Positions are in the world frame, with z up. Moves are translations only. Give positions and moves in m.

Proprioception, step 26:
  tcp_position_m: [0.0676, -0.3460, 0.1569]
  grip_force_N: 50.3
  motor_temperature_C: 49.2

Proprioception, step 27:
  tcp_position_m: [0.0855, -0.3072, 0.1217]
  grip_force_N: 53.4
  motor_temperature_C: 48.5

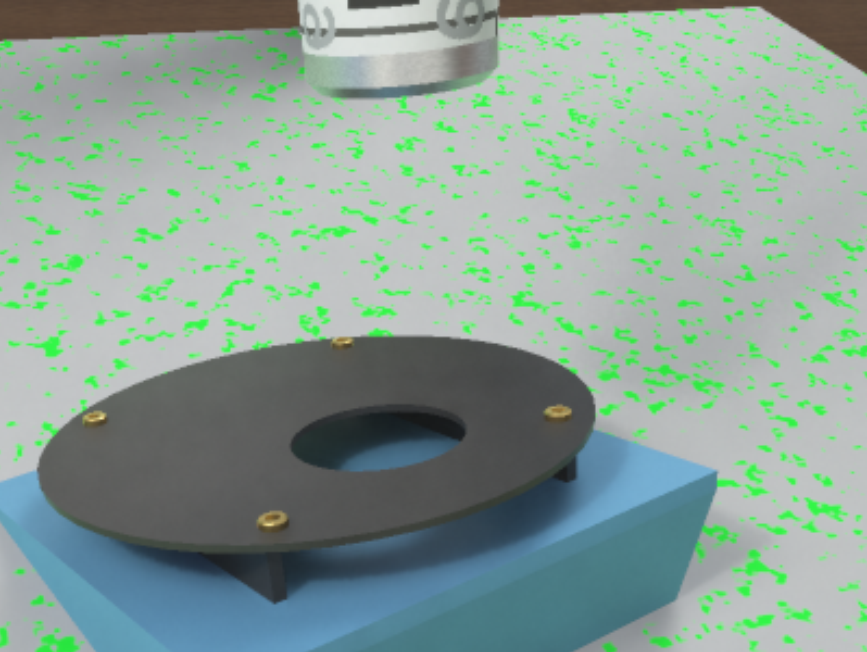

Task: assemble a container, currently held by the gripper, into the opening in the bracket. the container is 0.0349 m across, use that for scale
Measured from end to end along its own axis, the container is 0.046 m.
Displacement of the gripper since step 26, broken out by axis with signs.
[0.0179, 0.0388, -0.0352]

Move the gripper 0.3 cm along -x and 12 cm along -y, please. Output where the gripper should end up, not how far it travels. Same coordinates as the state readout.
[0.0825, -0.4272, 0.1217]
